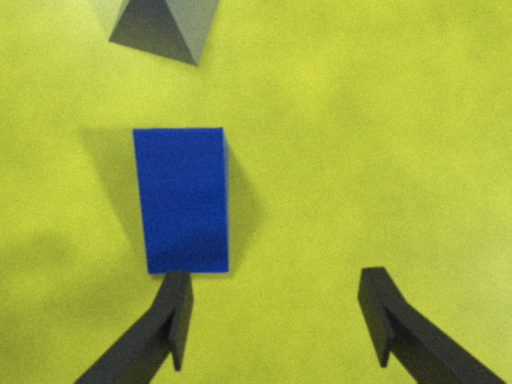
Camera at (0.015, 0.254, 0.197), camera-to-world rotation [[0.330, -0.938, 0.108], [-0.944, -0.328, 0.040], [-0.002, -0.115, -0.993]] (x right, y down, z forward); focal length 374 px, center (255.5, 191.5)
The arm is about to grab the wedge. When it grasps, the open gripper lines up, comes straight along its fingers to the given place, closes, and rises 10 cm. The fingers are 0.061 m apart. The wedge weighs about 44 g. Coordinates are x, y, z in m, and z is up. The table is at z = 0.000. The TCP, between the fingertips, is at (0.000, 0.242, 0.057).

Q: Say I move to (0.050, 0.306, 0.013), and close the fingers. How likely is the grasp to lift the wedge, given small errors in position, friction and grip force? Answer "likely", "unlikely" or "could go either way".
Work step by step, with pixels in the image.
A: Open fingertips: (123, 135) and (244, 133)
Their height above the table: 0.013 m
Way in: clear.
The fingers overlap it by 0.021 m from their tips.
Width at the pads: 0.040 m
Once gripped, the pads press on it head-on.
Weight: about 44 g
Center of mass: (185, 187)
The pads can hold that.
Answer: likely
